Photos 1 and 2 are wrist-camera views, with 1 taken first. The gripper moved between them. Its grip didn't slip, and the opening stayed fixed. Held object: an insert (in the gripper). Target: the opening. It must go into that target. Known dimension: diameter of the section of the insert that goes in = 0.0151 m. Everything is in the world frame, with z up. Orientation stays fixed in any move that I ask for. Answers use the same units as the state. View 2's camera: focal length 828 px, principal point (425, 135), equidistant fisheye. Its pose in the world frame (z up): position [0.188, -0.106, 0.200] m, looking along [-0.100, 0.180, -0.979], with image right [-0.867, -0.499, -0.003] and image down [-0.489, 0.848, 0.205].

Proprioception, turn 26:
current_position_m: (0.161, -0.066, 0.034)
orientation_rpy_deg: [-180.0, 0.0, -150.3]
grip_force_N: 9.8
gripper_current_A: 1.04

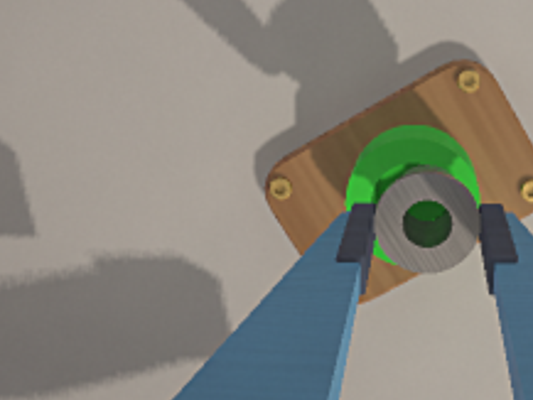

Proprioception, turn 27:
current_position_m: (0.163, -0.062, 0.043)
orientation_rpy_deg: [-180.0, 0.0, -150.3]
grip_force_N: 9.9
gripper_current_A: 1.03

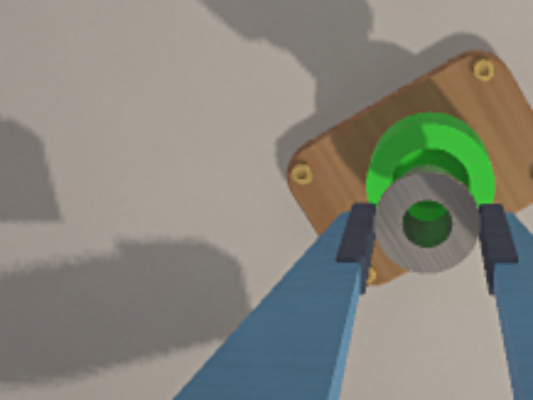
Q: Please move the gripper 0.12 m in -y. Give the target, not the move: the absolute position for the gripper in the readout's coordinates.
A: (0.163, -0.182, 0.043)

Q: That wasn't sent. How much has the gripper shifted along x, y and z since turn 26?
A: (0.002, 0.004, 0.009)
